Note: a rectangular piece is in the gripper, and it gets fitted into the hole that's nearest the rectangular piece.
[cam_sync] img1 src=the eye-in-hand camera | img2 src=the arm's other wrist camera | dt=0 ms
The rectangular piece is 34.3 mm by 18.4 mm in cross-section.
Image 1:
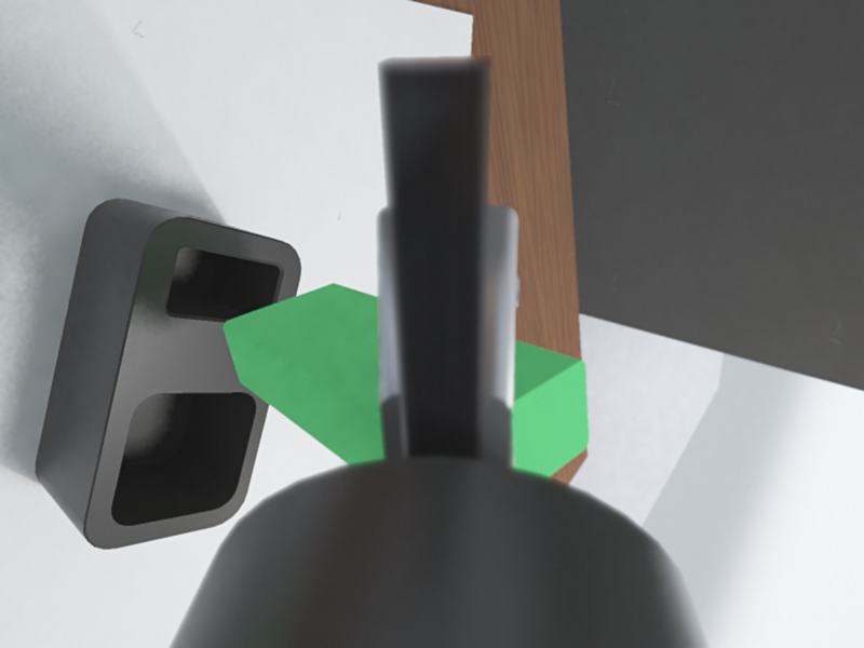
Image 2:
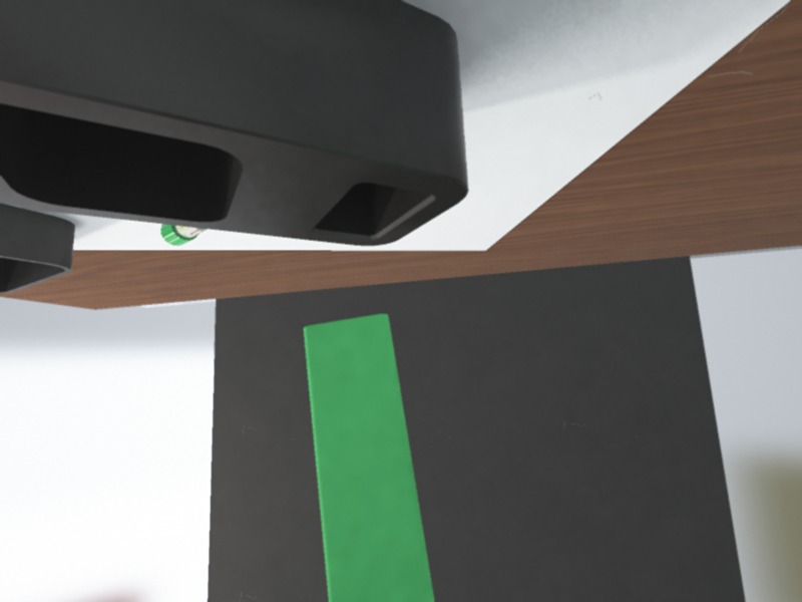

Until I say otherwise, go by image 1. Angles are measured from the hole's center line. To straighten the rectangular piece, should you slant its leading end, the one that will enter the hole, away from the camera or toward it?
toward
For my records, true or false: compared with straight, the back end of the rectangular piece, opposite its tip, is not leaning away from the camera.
True
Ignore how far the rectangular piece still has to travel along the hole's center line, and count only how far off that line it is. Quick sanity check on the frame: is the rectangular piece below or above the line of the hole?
Below
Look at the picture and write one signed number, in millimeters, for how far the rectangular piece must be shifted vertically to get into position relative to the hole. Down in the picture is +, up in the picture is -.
-4.5 mm
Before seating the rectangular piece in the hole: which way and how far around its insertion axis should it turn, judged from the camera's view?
clockwise 29°
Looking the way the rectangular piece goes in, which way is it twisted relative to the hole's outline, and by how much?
Counterclockwise, 29°
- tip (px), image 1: [290, 331]
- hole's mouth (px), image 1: [229, 288]
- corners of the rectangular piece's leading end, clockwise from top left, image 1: [221, 322], [337, 281], [349, 339], [241, 386]
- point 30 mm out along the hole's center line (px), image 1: [287, 312]
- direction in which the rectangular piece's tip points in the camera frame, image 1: [-0.63, -0.21, 0.75]
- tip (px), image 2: [354, 338]
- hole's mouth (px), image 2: [368, 216]
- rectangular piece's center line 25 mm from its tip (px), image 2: [368, 441]
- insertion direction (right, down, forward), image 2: [-0.04, -0.99, 0.16]
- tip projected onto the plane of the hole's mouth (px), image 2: [351, 213]
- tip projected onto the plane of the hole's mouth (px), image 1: [226, 303]
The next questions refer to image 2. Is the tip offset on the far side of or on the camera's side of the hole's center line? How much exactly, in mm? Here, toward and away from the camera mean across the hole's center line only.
1.8 mm to the camera's side
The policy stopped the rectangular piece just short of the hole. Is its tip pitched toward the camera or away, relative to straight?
Its tip is pitched away from the camera.
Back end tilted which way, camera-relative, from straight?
Toward the camera.
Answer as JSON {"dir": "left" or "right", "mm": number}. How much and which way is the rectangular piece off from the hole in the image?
{"dir": "left", "mm": 4.3}
